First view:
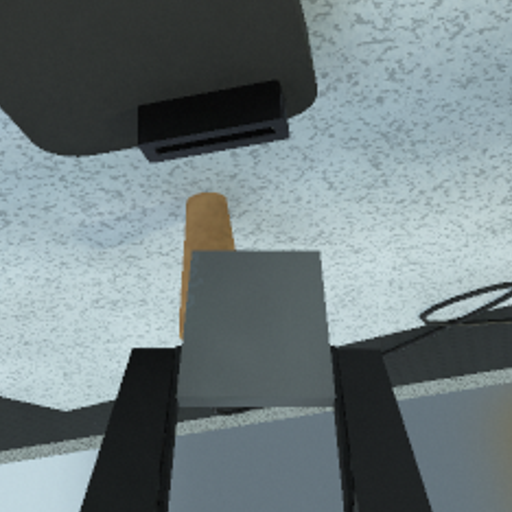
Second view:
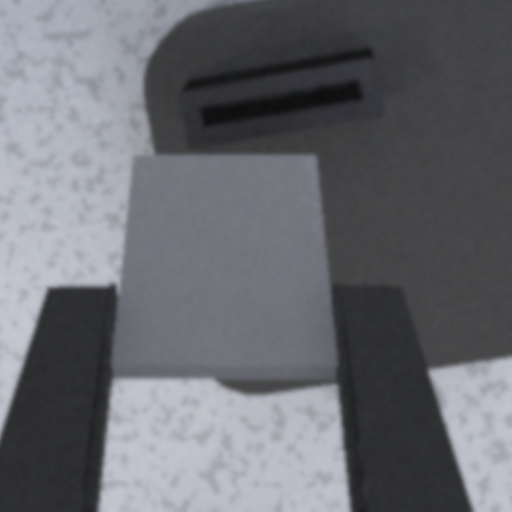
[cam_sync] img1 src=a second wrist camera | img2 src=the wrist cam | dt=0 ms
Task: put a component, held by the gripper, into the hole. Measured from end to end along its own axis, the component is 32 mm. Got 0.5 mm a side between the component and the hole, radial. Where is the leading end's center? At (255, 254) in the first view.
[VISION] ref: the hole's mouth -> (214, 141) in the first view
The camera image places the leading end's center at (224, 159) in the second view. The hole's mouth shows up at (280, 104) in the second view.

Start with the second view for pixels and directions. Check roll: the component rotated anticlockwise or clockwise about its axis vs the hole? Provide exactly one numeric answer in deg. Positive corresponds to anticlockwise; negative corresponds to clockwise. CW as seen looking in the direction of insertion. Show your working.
Across its leading end, its midline runs from (133, 159) to (315, 159)
Matched to the hole, that would run from (136, 174) to (314, 144)
So it's rolled about 12° clockwise
Answer: -12
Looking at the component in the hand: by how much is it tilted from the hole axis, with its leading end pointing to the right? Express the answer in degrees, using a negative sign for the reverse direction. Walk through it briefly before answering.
Leading end at (224, 159)
30 mm back along its center line: (224, 357)
If it were straight, that would be at (197, 239)
The difference has a component of 23.8 px to the right
At about 9.35 px/mm, that's 23.8 / 9.35 = 2.5 mm
Its rear end leans asin(2.5 / 30) = 5° that way, so its leading end points to the left
Answer: -5
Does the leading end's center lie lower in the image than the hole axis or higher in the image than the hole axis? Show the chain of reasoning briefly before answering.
Leading end at (224, 159), hole at (280, 104)
Gap along the axis ≈ 25.4 mm
Pushed straight in, it lands at (240, 113)
Its miss has a component of 9.8 px toward the bottom of the picture
Scale that way ≈ 6.54 px/mm
Offset = 9.8 / 6.54 = 1.5 mm
Answer: Lower
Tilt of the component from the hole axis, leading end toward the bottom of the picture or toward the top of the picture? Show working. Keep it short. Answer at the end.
Leading end at (224, 159)
30 mm back along its center line: (224, 357)
If it were straight, that would be at (197, 239)
The difference has a component of 129.1 px toward the bottom of the picture
At about 9.52 px/mm, that's 129.1 / 9.52 = 13.6 mm
Its rear end leans asin(13.6 / 30) = 27° that way, so its leading end points toward the top of the picture
Answer: Up
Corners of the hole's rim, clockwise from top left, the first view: (155, 148), (272, 127), (274, 134), (159, 155)
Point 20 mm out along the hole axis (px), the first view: (221, 233)
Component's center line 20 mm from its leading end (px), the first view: (255, 339)
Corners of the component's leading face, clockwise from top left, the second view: (133, 153), (315, 153), (315, 165), (133, 165)
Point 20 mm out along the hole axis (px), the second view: (273, 138)
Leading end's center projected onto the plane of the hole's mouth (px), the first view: (244, 135)
